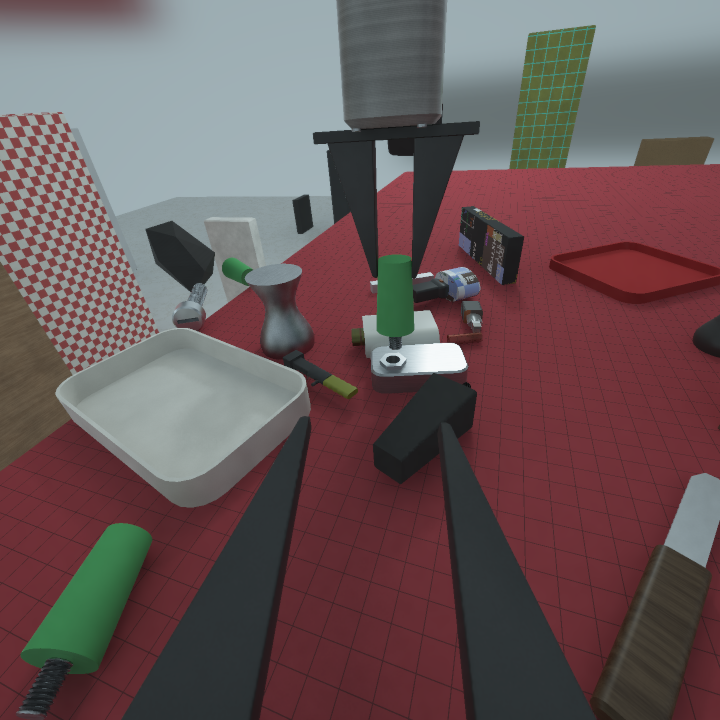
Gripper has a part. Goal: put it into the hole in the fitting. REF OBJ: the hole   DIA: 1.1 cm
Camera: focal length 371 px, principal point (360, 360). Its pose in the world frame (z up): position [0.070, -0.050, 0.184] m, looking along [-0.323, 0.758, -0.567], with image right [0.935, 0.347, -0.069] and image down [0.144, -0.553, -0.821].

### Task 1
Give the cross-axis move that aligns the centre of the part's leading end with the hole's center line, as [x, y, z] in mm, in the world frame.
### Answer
[-1.1, -3.0, 0.0]
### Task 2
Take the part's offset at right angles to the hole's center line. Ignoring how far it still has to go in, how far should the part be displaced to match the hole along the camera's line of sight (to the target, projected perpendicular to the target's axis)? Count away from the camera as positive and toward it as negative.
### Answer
-2.6 mm
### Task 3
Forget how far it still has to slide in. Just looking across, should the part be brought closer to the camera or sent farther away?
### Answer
closer
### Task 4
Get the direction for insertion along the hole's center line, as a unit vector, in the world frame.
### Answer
[0.00, 0.00, -1.00]
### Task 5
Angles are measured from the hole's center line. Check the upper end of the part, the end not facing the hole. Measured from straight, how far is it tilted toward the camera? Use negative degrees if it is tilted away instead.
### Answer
-4°
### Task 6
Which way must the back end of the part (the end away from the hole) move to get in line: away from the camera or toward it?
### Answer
Toward it
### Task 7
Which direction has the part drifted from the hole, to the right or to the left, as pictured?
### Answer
It has drifted to the right.
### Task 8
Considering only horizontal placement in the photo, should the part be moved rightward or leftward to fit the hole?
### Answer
It should be moved leftward.
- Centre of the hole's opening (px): (393, 359)
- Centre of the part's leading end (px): (395, 347)
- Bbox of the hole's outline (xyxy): [385, 355, 400, 363]
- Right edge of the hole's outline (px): (400, 359)
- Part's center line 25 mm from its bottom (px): (395, 316)
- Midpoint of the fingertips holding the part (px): (394, 276)
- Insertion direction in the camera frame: [0.07, 0.82, 0.57]
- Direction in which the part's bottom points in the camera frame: [0.05, 0.86, 0.51]
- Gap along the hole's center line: 9.4 mm
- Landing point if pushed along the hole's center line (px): (395, 357)
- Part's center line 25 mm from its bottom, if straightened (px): (394, 317)
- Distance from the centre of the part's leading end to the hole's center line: 3.2 mm
